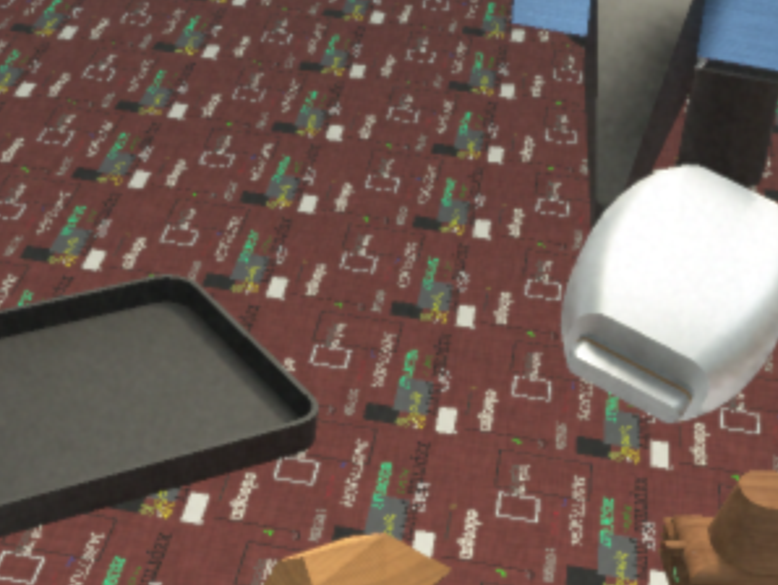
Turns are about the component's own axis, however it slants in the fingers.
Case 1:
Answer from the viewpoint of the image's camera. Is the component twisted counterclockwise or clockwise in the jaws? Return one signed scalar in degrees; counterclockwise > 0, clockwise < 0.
-14

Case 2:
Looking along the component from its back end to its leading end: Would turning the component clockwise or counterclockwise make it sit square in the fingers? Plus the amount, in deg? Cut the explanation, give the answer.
clockwise, 14°
